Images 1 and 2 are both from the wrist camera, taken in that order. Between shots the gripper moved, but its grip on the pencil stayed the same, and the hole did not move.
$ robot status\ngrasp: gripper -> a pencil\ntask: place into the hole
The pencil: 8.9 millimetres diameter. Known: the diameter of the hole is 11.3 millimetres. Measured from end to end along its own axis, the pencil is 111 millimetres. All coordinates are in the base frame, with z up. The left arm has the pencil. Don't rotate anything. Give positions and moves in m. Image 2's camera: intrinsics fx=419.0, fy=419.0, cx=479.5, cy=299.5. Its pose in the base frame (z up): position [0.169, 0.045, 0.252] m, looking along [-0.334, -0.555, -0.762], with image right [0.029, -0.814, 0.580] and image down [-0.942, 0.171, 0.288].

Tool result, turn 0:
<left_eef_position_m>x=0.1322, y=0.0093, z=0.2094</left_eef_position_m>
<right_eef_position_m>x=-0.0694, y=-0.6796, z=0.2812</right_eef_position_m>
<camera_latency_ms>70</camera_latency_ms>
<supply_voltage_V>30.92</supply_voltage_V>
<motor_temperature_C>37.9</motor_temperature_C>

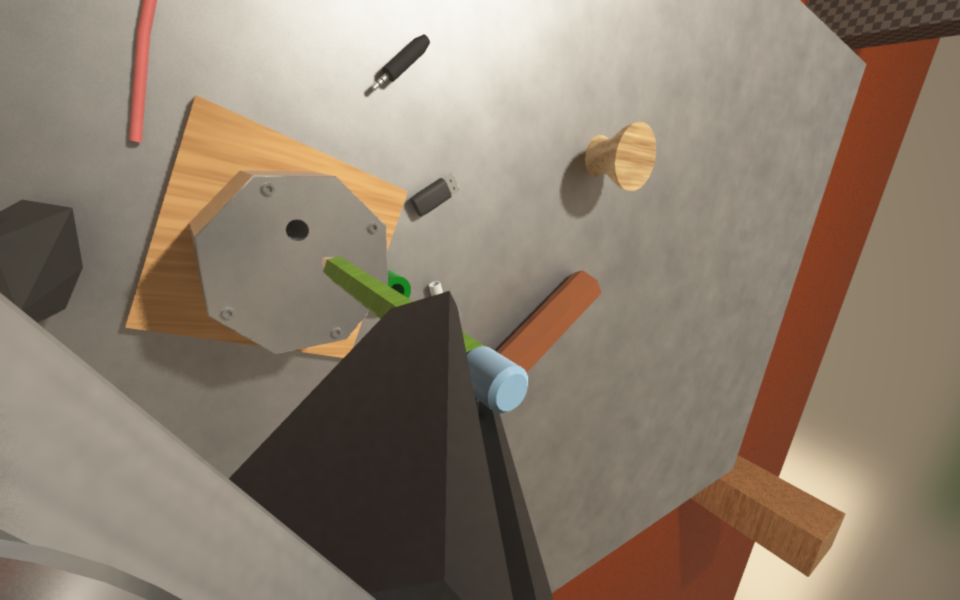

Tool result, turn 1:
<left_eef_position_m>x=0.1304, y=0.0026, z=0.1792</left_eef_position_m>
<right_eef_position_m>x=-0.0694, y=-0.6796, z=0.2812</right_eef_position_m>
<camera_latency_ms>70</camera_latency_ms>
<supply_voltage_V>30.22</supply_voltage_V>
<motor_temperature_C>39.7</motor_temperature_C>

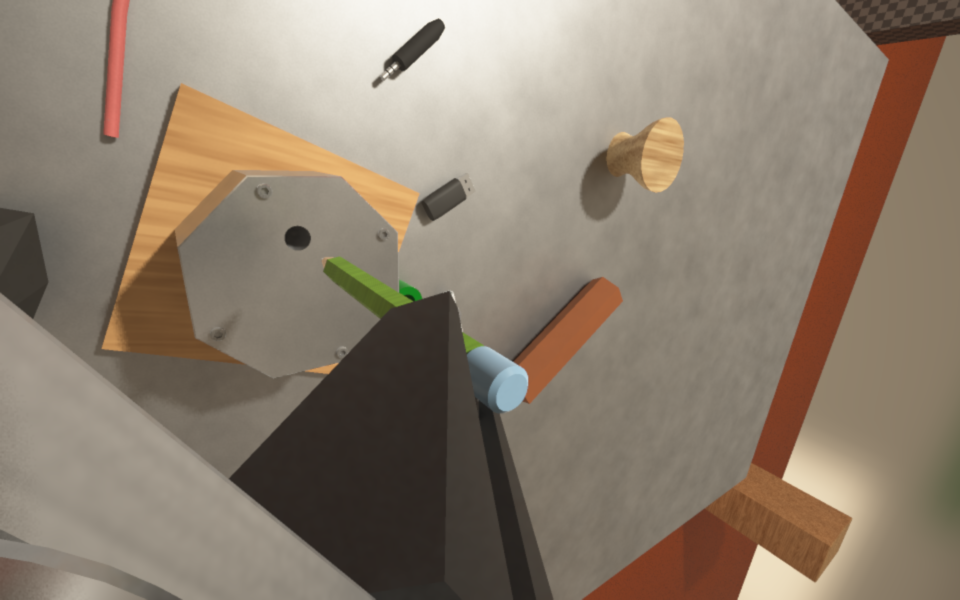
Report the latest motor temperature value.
39.7 C
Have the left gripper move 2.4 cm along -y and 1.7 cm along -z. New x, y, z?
x=0.1304, y=-0.0214, z=0.1622
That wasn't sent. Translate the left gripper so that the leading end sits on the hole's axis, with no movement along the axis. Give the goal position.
x=0.1308, y=0.0015, z=0.1792
